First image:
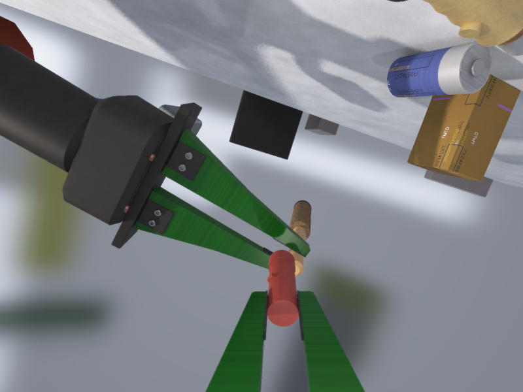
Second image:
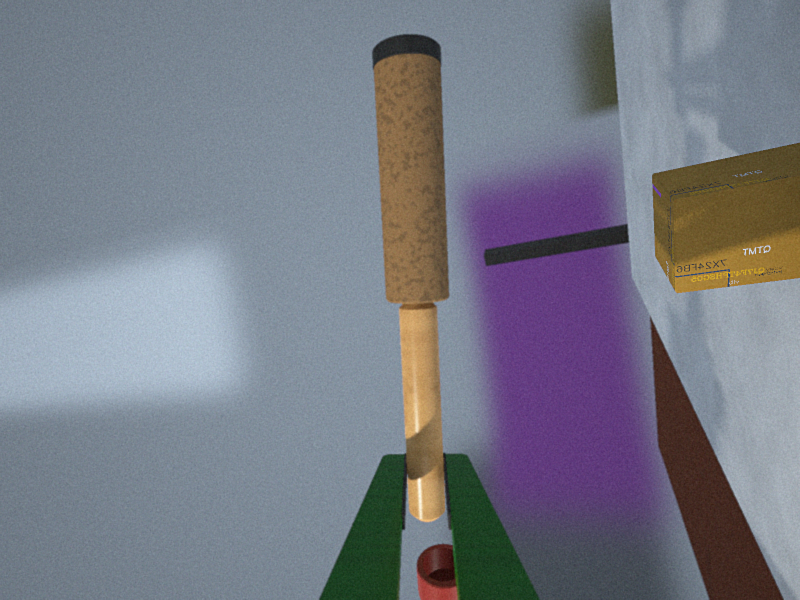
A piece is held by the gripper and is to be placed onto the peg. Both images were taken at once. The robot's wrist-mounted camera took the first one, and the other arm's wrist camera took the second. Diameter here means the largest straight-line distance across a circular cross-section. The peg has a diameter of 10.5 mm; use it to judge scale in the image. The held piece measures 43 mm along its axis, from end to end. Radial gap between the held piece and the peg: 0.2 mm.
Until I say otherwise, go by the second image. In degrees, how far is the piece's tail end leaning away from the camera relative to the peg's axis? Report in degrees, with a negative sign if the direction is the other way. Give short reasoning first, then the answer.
Leading end at [443, 564]
10 mm back along its center line: [445, 593]
If it were straight, that would be at [444, 597]
The difference has a component of 3.7 px away from the camera
At about 2.9 px/mm, that's 3.7 / 2.9 = 1.3 mm
Its tail end leans asin(1.3 / 10) = 7° that way, so its leading end points toward the camera
Answer: 7

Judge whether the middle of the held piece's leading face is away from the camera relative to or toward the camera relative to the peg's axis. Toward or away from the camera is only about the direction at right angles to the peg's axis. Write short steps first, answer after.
The second image: leading end at [443, 564], peg at [427, 514]
The first image: leading end at [281, 261], peg at [294, 270]
Let g be the gap along the axis, d the offset away from the second image's camera, and s the offset to the right in the second image
s ≈ 3.8 mm
In the second image it looks 11.9 mm out along the axis: 0.84 g - 0.54 d + 0.01 s = 11.9
In the first image it looks -7.5 mm across the axis (right is positive): 0.89 d + 0.46 s = -7.5
Solving: g = 7.4 mm, d = -10.4 mm
Answer: Toward

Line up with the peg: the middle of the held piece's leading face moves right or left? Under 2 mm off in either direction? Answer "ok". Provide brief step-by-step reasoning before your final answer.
Leading end at [443, 564], peg at [427, 514]
Gap along the axis ≈ 7.4 mm
Pushed straight on, it lands at [442, 538]
Its miss has a component of 13.8 px right
Scale that way ≈ 3.59 px/mm
Offset = 13.8 / 3.59 = 3.8 mm
Answer: Left

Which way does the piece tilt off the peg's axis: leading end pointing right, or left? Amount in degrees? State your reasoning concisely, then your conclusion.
Leading end at [443, 564]
10 mm back along its center line: [445, 593]
If it were straight, that would be at [444, 597]
The difference has a component of 0.7 px right
At about 3.68 px/mm, that's 0.7 / 3.68 = 0.2 mm
Its tail end leans asin(0.2 / 10) = 1° that way, so its leading end points left
Answer: Left, 1 deg
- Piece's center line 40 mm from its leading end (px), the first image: [282, 309]
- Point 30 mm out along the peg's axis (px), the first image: [290, 300]
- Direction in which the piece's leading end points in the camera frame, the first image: [0.06, -0.30, 0.95]
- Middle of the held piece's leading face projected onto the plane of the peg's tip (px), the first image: [283, 255]

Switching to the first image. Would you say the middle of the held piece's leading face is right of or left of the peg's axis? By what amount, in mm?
Left, 7.9 mm

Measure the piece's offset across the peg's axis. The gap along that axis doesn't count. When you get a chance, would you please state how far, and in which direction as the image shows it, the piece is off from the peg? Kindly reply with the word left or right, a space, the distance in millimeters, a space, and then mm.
left 7.9 mm
